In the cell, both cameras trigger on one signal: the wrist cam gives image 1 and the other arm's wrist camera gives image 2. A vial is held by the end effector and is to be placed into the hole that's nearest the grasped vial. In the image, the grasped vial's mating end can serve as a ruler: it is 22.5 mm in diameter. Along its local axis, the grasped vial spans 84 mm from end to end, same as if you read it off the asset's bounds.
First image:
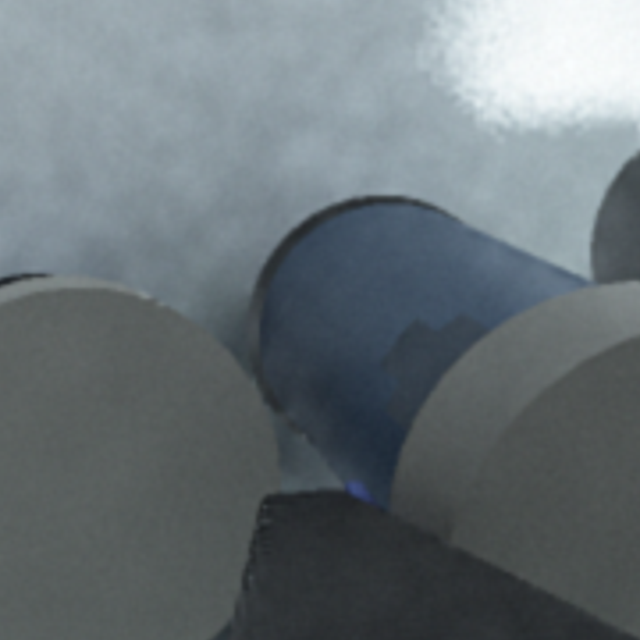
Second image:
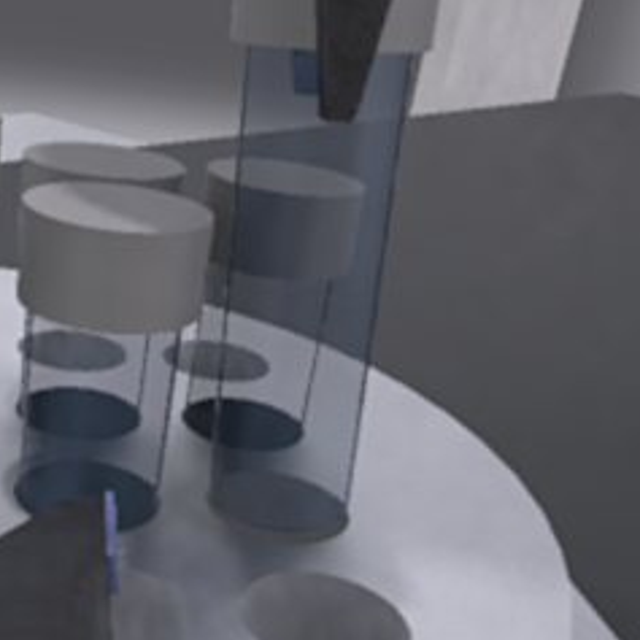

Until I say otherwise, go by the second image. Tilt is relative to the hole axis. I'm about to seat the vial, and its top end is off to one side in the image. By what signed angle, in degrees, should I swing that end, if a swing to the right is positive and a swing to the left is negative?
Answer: 4.2°
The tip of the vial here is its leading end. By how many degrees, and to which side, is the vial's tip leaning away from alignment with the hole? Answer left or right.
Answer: 4.2 degrees, right
